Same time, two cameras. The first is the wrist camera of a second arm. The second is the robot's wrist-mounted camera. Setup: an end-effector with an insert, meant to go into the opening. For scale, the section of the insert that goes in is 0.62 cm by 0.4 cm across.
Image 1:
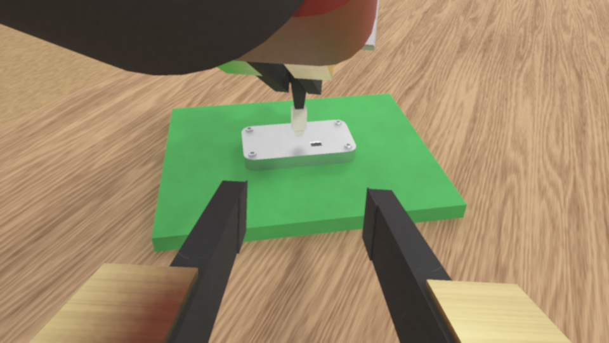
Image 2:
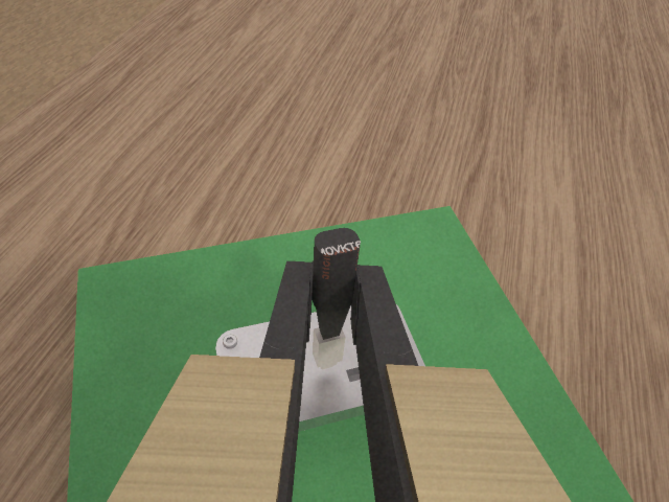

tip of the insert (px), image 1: [299, 136]
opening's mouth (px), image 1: [316, 144]
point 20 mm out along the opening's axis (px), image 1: [316, 117]
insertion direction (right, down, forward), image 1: [-0.01, 0.81, 0.59]
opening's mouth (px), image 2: [357, 373]
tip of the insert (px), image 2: [326, 365]
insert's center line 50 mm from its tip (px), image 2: [334, 273]
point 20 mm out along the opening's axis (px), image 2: [362, 345]
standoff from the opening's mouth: 5.2 mm
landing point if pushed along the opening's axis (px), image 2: [325, 372]
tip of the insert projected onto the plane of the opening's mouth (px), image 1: [299, 142]
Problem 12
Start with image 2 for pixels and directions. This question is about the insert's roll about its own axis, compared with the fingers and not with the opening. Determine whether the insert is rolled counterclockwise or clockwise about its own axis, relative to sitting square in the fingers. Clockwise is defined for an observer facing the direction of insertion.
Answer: counterclockwise
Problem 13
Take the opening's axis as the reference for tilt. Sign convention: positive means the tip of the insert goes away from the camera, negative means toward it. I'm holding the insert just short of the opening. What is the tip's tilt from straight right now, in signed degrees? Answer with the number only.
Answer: -3
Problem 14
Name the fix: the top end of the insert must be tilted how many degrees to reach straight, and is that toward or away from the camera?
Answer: 3 degrees toward the camera
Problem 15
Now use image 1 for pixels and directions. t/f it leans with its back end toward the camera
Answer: false
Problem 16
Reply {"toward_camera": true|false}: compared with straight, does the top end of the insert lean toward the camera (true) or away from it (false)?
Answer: {"toward_camera": false}
